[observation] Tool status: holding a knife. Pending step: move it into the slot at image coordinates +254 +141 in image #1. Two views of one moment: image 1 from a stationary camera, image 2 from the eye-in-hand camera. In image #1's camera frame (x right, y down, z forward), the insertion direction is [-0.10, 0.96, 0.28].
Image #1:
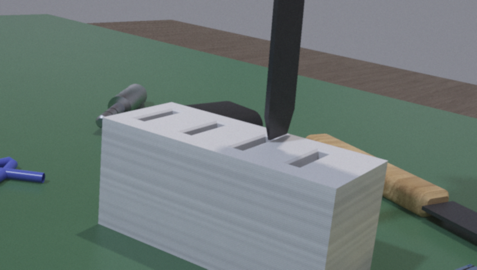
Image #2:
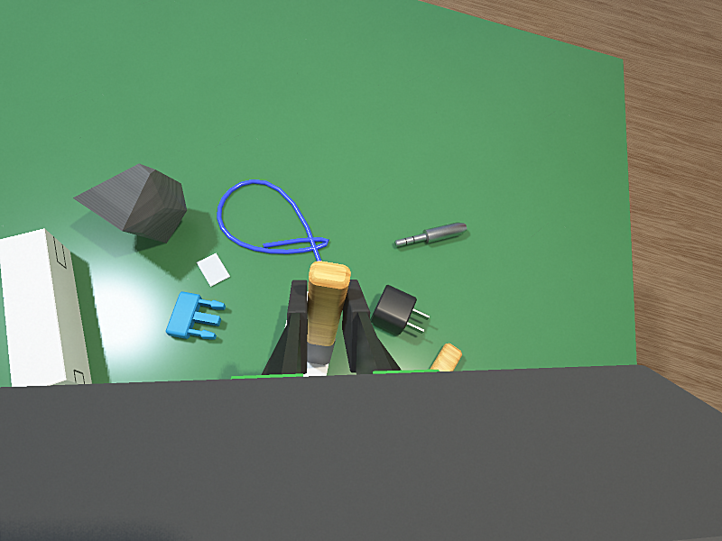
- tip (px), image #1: (277, 136)
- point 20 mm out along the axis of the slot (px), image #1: (261, 79)
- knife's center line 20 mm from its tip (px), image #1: (283, 75)
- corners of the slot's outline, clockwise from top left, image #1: (230, 146), (265, 134), (276, 137), (242, 149)
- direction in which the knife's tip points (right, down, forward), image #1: [-0.07, 0.96, 0.26]
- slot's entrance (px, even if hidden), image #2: (304, 357)
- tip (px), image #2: (316, 363)
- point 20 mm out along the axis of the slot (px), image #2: (304, 350)
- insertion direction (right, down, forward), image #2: [-0.12, 0.42, 0.90]
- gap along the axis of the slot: 0.6 mm
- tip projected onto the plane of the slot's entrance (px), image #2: (316, 363)
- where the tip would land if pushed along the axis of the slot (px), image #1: (277, 138)
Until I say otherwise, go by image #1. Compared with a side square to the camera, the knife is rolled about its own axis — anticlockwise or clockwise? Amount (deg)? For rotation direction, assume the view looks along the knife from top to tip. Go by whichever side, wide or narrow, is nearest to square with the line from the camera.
clockwise, 27.9 degrees
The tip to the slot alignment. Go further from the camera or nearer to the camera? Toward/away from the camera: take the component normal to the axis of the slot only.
nearer
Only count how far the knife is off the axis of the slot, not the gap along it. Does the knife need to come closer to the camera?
Yes.
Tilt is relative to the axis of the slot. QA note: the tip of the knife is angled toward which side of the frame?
Right
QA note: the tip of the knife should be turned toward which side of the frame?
Left
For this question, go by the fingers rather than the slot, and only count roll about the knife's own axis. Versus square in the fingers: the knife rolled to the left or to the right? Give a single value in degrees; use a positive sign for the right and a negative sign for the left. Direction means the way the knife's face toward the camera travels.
-10.1
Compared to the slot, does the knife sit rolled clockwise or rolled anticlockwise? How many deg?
anticlockwise, 2.0 degrees
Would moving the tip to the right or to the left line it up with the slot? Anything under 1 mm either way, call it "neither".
left
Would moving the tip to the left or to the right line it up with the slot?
left
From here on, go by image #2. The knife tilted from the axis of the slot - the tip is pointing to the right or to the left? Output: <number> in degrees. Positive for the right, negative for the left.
-0.7
